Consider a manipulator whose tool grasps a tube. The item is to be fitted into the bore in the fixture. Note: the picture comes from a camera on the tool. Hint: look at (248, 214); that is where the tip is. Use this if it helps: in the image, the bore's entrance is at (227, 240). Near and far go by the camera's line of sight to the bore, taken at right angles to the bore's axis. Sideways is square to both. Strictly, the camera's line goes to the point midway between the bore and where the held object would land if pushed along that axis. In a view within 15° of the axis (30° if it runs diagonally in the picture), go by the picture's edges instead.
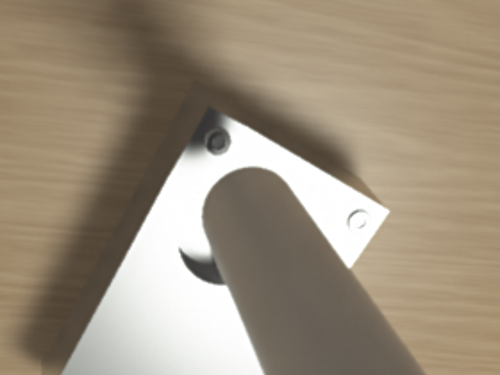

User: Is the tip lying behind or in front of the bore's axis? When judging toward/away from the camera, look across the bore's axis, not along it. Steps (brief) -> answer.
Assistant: Tip at (248, 214), bore at (227, 240)
Gap along the axis ≈ 26.0 mm
Pushed straight in, it lands at (228, 172)
Its miss has a component of 61.4 px toward the viewer
Scale that way ≈ 4.05 px/mm
Offset = 61.4 / 4.05 = 15.2 mm
Answer: In front
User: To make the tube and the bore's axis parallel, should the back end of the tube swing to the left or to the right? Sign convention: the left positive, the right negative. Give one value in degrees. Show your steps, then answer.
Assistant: Tip at (248, 214)
50 mm back along its center line: (314, 332)
If it were straight, that would be at (307, 333)
The difference has a component of 7.6 px to the right
At about 6.43 px/mm, that's 7.6 / 6.43 = 1.2 mm
Its back end leans asin(1.2 / 50) = 1° that way, so its tip points to the left
Answer: +1
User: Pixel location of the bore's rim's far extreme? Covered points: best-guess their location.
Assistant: (246, 281)
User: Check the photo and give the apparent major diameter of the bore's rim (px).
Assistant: 102 px
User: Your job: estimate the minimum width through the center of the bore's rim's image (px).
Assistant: 94 px
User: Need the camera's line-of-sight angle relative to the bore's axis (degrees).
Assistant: 25°
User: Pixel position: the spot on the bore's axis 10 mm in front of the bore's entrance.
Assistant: (235, 257)
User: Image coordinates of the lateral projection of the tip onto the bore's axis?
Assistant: (247, 288)
